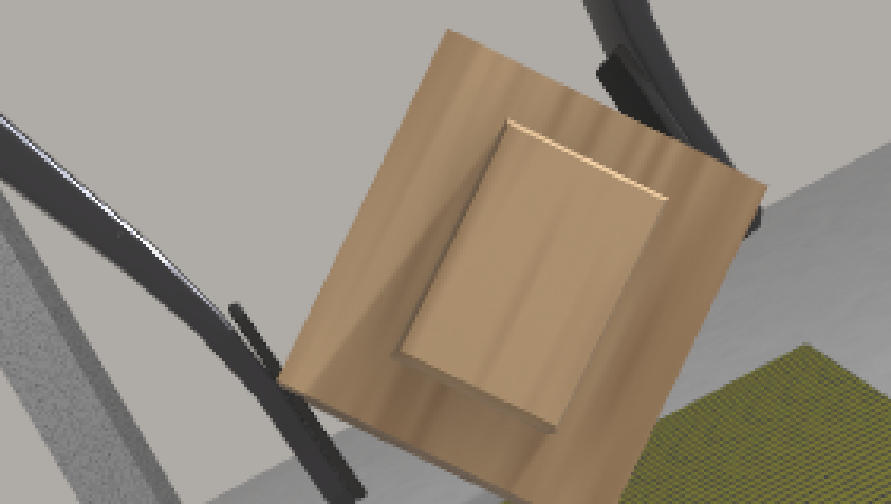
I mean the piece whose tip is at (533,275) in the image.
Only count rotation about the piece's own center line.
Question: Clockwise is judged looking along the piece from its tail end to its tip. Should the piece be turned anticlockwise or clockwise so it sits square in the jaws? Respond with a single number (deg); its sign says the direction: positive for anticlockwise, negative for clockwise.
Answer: 30.1
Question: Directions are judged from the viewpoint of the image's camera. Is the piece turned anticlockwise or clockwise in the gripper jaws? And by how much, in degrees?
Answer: anticlockwise, 30.1 degrees
